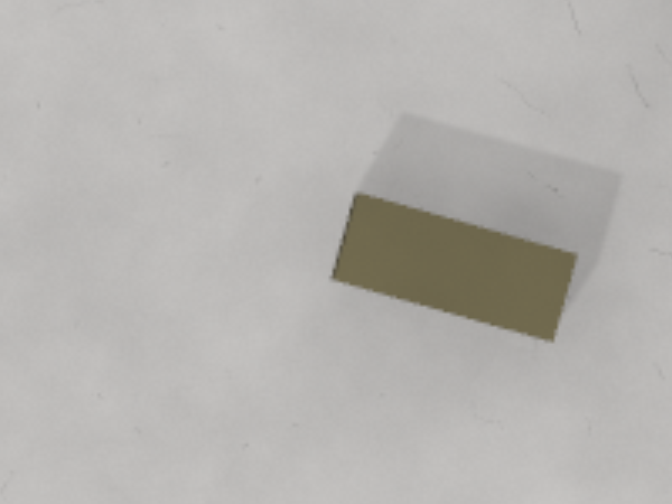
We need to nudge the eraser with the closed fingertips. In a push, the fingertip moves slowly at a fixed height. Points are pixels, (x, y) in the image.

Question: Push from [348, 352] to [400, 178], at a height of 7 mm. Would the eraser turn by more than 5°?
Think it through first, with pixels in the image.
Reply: In the image, it goes mostly up.
The center of mass is at [453, 267].
The push's line passes left of the center of mass.
Pushing up, left of the center of mass, turns it clockwise.
Answer: Yes
